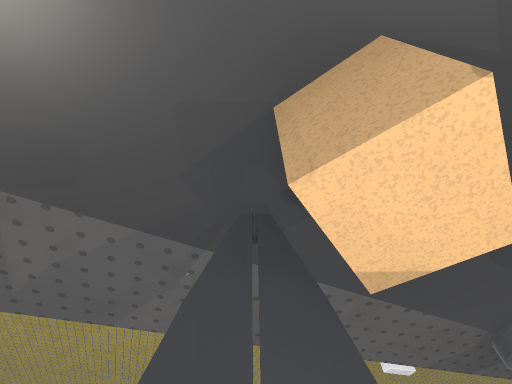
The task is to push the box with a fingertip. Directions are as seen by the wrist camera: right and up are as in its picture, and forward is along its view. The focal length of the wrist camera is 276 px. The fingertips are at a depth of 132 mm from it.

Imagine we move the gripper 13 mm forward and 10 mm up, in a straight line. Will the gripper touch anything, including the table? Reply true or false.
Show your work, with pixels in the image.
Path of the gripper's tip: [254, 217] to [254, 196]
Height above the table: 24 mm to 8 mm
Nothing is in the way.
Answer: false

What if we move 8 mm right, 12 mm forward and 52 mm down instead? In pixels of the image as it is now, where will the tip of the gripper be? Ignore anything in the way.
[270, 314]

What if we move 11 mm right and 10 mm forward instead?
[276, 215]

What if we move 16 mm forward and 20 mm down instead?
[254, 252]

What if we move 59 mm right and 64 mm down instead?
[378, 351]
